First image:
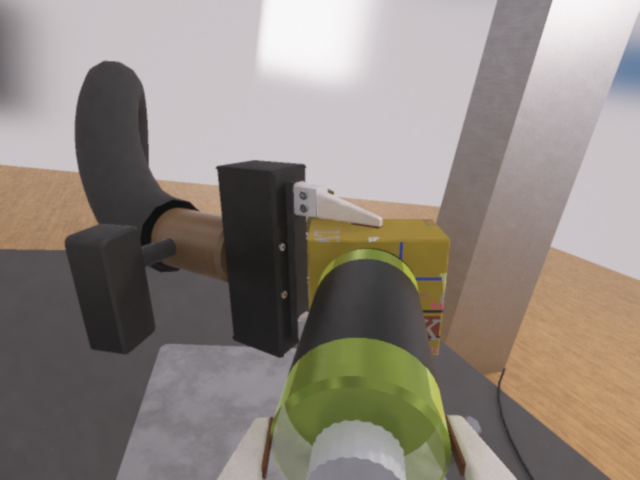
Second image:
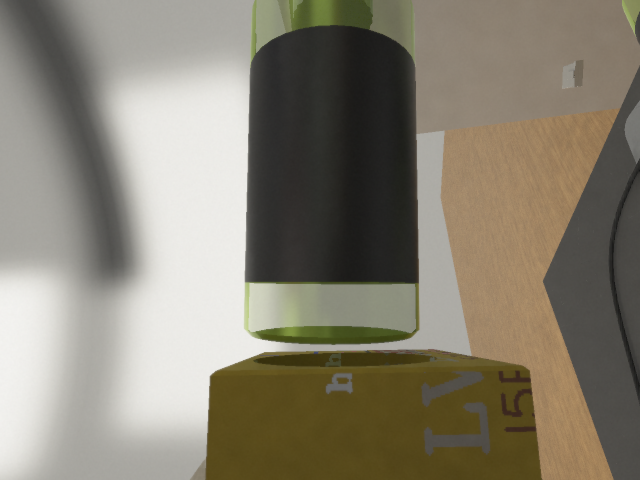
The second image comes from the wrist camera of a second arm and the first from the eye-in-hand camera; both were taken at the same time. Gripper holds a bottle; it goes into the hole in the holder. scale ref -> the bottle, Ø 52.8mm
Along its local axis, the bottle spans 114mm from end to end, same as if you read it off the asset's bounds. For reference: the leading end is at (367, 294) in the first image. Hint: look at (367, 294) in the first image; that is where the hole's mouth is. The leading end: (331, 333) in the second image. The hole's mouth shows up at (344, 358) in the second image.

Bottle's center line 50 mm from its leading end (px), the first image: (364, 349)
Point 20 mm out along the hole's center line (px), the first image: (370, 312)
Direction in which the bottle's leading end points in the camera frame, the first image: [0.12, -0.36, 0.93]
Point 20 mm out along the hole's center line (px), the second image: (343, 292)
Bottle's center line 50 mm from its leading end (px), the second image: (332, 173)
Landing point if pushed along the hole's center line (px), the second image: (331, 358)
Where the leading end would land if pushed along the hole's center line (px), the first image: (366, 288)
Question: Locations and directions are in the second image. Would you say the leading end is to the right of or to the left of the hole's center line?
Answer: Left
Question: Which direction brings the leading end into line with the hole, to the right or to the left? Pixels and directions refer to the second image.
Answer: Right
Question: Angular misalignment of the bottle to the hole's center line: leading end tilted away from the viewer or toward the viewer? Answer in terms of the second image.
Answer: Away
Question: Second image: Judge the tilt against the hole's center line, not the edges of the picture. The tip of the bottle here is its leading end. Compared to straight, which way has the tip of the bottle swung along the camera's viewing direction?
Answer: Away from the camera
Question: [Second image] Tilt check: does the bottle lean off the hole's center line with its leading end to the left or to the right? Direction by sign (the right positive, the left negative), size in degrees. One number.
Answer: -1.3
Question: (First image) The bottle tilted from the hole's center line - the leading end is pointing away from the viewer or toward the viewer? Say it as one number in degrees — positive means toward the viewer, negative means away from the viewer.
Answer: 0.0
